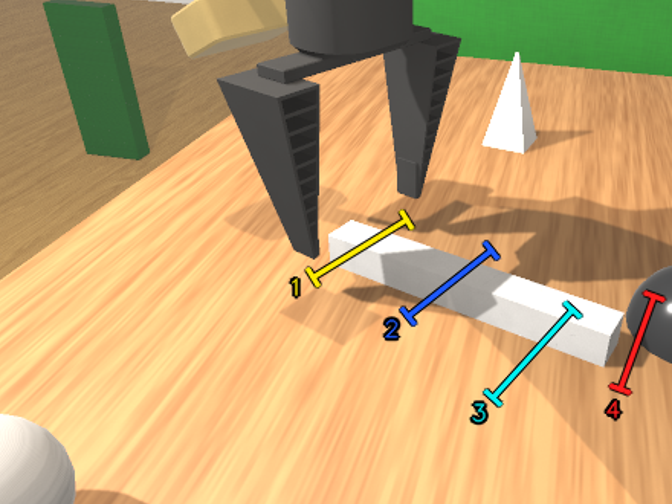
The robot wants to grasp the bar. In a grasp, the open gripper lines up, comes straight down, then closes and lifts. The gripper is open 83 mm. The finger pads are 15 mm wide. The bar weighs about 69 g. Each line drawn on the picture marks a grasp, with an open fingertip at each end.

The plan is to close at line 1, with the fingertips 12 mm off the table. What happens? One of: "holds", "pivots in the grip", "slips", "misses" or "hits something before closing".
holds
